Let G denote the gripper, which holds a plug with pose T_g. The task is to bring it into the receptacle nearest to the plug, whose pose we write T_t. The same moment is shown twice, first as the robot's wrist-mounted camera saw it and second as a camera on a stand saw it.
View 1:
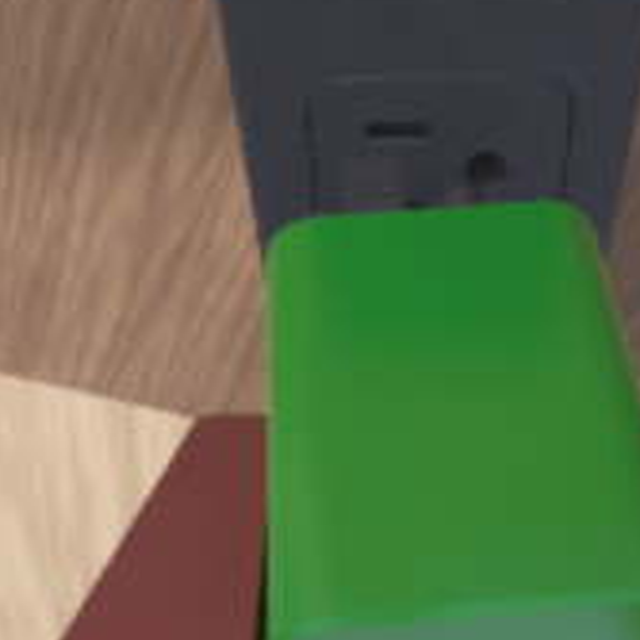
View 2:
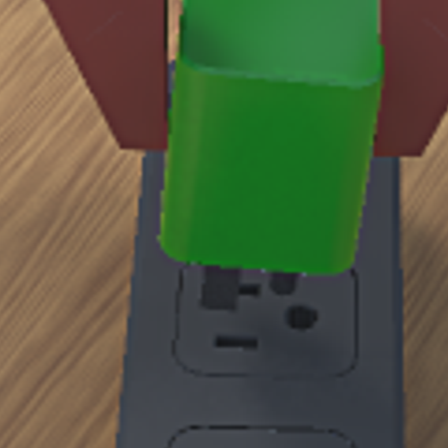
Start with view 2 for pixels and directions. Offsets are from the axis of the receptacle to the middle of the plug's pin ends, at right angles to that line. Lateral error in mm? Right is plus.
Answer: -3 mm
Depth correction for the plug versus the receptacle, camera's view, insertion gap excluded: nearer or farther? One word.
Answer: nearer
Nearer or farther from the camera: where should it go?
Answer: nearer
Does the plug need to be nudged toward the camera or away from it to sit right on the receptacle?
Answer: Toward it
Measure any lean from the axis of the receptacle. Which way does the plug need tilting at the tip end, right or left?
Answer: Right
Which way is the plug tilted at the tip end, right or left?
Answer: Left
